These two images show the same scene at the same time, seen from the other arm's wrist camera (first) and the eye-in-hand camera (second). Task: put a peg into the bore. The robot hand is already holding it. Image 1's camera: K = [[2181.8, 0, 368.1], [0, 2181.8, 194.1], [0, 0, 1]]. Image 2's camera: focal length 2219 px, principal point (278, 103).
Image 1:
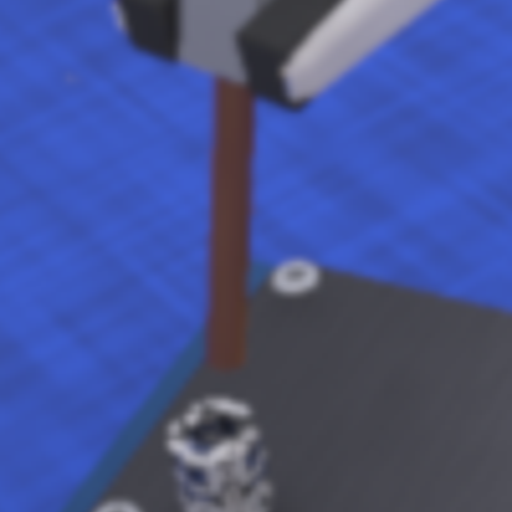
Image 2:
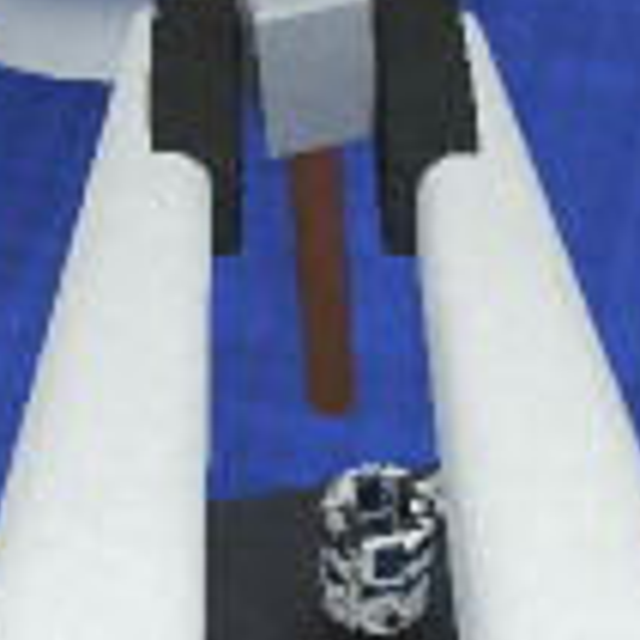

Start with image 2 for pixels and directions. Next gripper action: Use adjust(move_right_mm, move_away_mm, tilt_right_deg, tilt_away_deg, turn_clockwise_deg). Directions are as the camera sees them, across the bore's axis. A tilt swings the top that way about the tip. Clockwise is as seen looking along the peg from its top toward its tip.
adjust(5.0, 0.2, 4, 10, 0)
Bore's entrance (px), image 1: (212, 430)
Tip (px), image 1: (225, 359)
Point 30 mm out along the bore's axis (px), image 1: (171, 237)
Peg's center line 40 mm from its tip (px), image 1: (236, 55)
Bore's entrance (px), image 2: (379, 505)
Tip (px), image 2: (332, 397)
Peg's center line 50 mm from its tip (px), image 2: (302, 16)
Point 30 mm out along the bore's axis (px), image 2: (397, 272)
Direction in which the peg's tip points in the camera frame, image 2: [0.06, 0.66, 0.75]
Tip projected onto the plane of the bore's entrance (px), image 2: (326, 503)
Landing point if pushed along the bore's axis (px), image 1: (243, 448)
